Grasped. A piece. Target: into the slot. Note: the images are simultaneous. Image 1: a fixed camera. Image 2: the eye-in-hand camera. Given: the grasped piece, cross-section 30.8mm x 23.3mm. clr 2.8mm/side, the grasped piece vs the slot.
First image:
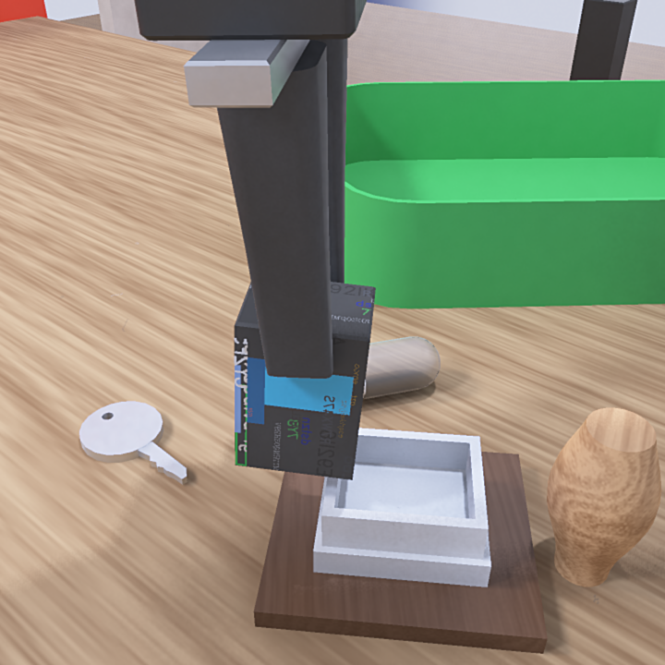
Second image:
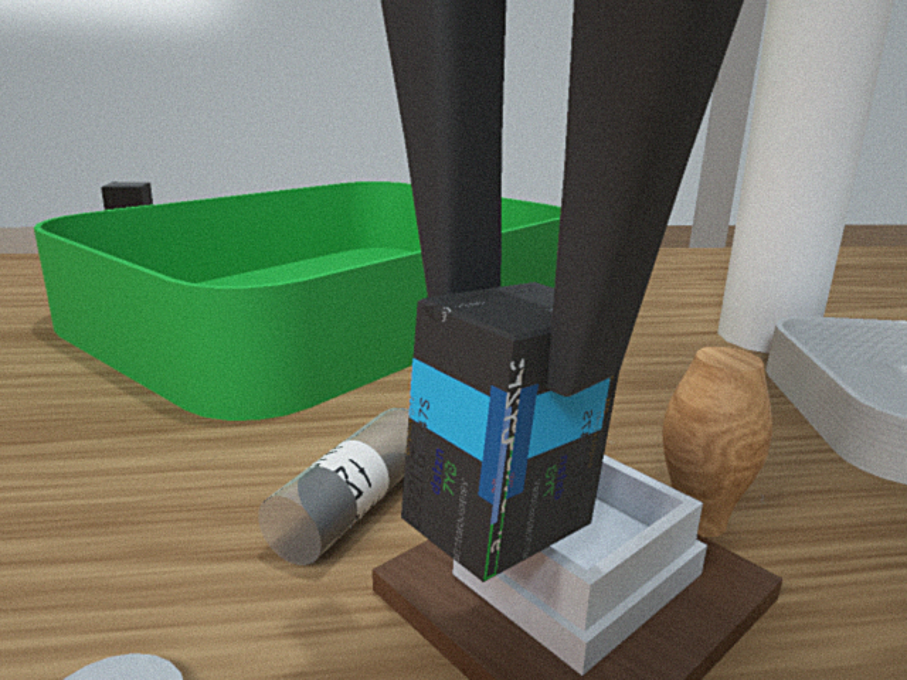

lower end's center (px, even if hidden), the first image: (299, 443)
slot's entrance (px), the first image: (405, 473)
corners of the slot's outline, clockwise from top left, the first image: (344, 433), (469, 442), (475, 519), (334, 507)
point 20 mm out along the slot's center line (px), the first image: (410, 417)
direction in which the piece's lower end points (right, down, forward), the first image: [-0.07, 0.81, 0.58]
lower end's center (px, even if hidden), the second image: (497, 523)
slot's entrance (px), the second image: (586, 503)
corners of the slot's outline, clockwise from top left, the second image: (486, 504), (585, 452), (684, 502), (587, 570)
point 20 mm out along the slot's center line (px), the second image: (594, 426)
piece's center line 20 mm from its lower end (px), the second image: (509, 434)
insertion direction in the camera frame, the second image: [-0.03, 0.93, 0.36]
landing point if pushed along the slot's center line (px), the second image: (495, 555)
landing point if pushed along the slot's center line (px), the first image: (300, 464)

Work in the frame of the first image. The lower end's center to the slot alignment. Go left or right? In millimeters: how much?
29 mm right

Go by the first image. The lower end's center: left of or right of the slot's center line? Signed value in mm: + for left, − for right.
29

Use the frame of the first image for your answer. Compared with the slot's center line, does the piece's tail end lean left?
no

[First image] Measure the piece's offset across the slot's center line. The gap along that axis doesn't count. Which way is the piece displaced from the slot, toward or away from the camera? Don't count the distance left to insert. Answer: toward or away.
away

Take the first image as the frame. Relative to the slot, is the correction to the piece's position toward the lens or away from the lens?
Toward the lens

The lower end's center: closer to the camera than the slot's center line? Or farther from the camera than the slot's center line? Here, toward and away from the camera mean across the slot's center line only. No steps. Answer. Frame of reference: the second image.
closer
